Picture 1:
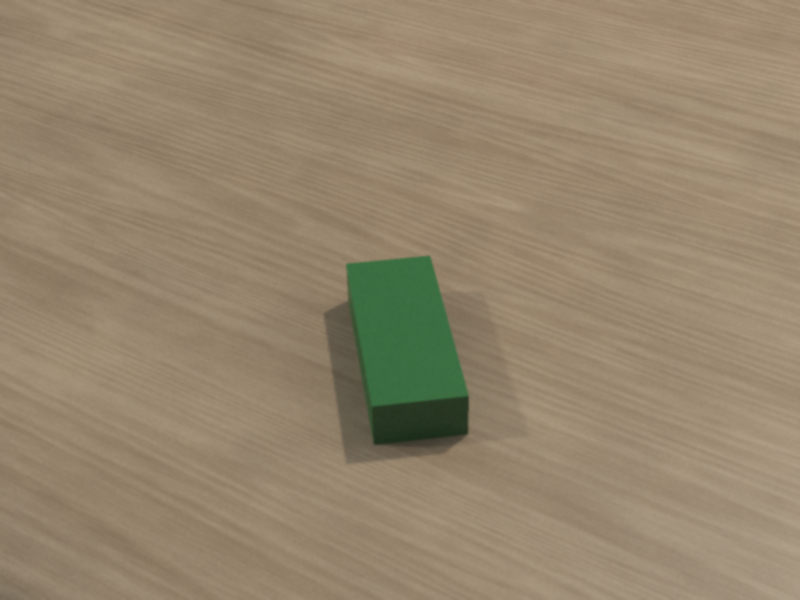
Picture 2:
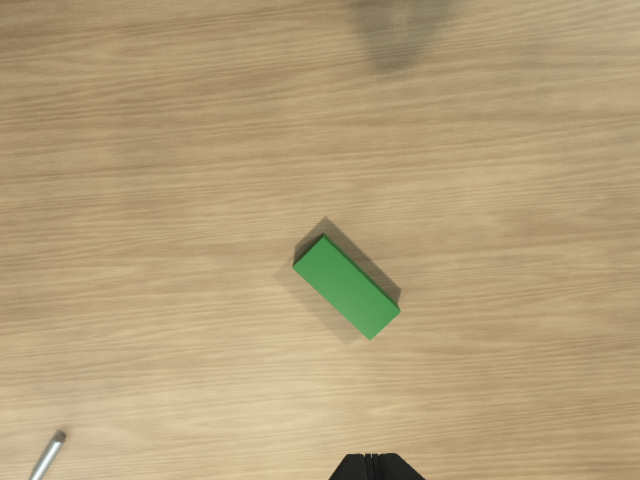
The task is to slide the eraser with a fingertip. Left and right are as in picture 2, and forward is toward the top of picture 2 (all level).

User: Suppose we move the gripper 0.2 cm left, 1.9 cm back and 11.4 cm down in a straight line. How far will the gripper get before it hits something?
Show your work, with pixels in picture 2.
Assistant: Path of the gripper's tip: (371, 459) to (346, 346)
Height above the table: 14.2 cm to 2.8 cm
Nothing is in the way.
Answer: All the way
